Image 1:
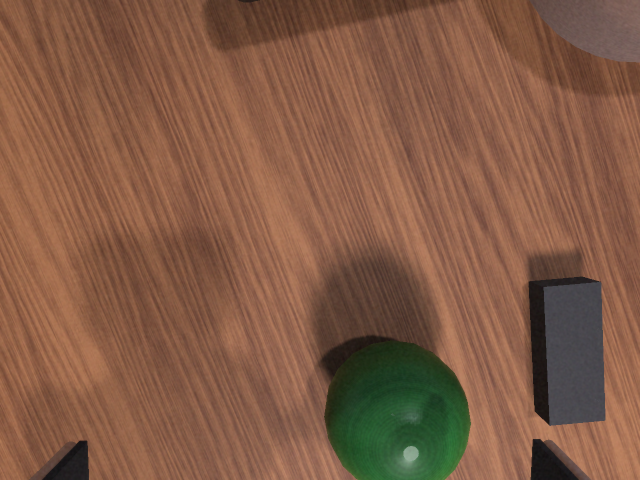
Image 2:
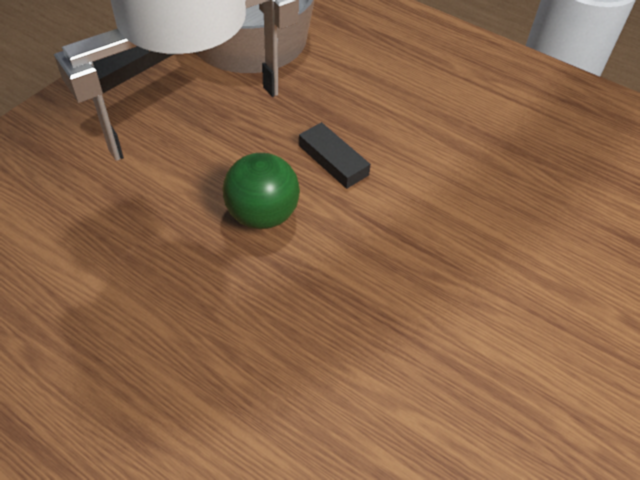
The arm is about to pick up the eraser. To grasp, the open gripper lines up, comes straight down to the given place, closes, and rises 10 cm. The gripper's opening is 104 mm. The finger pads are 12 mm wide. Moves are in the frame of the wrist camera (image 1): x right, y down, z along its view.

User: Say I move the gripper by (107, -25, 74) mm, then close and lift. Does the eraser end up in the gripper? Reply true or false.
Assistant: false
